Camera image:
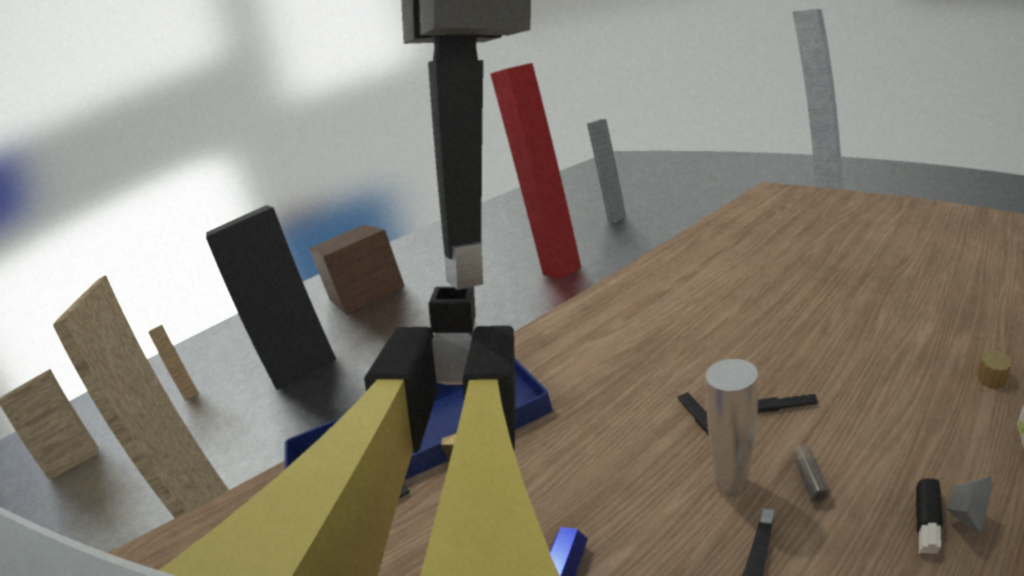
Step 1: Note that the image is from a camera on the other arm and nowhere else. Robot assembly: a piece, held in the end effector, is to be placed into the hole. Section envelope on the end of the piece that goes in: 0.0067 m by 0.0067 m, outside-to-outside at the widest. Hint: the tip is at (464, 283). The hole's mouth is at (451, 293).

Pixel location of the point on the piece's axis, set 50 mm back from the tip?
(455, 68)
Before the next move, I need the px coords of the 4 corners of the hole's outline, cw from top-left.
(439, 288), (467, 287), (464, 299), (435, 299)
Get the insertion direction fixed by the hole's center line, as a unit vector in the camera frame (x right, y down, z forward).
[0.02, 0.93, 0.36]
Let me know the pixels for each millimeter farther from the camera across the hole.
1.6
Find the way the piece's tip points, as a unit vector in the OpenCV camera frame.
[0.02, 0.94, 0.34]
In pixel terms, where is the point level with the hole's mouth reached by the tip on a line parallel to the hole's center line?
(465, 292)
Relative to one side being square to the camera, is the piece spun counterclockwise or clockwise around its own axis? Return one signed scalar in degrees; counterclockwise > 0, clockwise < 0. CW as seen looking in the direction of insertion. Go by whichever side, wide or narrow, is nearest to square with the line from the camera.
24
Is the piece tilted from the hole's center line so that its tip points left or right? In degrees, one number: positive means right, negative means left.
-1
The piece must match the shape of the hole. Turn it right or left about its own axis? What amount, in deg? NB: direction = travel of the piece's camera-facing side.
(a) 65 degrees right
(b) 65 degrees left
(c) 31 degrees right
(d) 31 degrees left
d
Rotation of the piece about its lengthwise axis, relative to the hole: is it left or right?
Right
